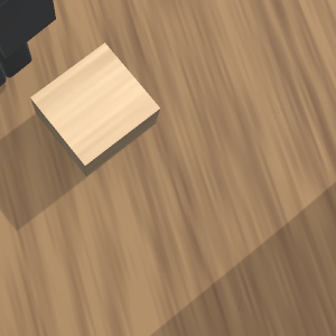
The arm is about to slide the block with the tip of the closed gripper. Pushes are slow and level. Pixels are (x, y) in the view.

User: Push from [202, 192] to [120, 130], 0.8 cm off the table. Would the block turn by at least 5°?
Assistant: No
